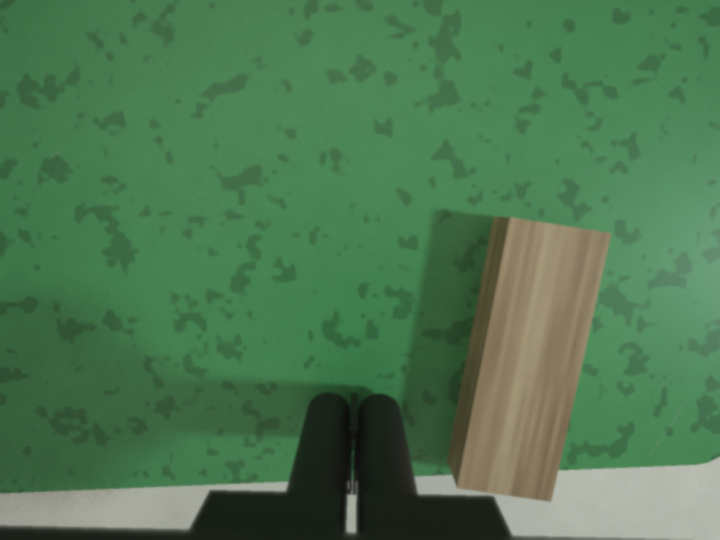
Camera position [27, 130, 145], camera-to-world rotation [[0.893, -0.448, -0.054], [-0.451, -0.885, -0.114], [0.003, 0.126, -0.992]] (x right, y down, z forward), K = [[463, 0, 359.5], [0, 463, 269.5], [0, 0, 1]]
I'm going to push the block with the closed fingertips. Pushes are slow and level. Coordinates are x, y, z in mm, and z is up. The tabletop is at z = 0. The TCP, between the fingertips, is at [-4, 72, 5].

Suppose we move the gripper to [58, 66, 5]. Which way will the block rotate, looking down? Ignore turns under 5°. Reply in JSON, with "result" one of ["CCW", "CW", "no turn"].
{"result": "CCW"}
